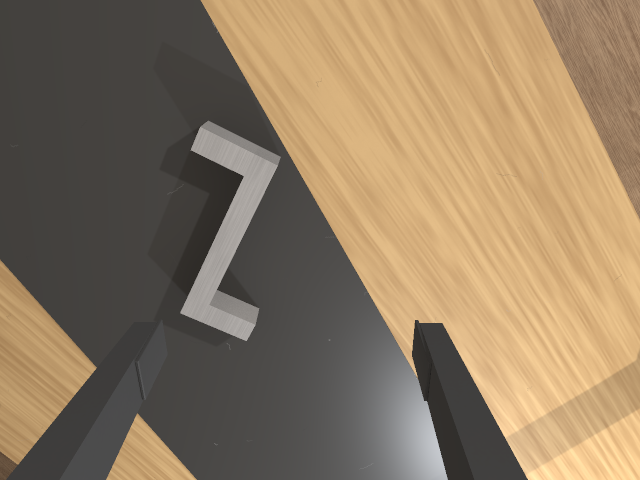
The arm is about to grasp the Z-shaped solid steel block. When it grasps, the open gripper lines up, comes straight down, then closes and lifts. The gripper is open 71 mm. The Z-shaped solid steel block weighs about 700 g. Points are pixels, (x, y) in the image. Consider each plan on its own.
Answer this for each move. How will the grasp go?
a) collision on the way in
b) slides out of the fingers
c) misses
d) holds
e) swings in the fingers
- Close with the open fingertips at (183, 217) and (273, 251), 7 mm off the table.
d
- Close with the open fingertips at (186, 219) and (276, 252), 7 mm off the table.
d
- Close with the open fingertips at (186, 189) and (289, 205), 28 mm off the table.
c
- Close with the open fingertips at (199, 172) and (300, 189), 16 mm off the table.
e
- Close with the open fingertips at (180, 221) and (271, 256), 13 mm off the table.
d
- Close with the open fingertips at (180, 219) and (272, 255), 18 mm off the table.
d
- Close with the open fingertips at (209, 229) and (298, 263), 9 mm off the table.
d
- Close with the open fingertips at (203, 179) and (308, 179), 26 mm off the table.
c
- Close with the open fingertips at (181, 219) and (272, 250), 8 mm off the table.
d
